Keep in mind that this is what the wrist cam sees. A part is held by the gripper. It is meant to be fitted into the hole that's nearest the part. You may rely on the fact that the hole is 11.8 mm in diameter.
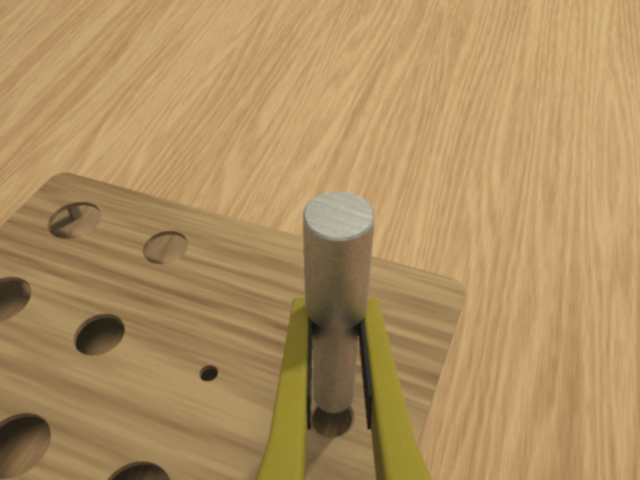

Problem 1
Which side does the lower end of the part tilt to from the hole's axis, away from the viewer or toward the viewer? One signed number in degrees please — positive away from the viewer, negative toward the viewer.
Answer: -1
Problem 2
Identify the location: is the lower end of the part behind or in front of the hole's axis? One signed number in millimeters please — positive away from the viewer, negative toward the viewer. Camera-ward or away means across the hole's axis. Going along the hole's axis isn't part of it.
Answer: 2.7
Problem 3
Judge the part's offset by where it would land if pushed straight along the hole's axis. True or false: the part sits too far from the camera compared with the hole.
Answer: True
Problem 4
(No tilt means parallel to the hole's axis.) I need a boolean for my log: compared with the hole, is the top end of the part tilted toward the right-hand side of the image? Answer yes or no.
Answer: yes
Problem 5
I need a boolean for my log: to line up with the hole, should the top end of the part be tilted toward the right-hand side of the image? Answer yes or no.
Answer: no
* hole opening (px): (331, 417)
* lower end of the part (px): (333, 394)
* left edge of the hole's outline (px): (311, 418)
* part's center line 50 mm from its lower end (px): (336, 279)
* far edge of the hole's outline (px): (330, 399)
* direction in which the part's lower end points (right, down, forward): [0.00, 0.70, 0.72]
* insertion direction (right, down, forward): [0.04, 0.68, 0.73]
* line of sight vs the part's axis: 31 degrees
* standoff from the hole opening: 8.2 mm
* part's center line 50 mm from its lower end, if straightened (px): (328, 284)
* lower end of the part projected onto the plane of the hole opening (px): (334, 408)
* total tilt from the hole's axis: 3 degrees
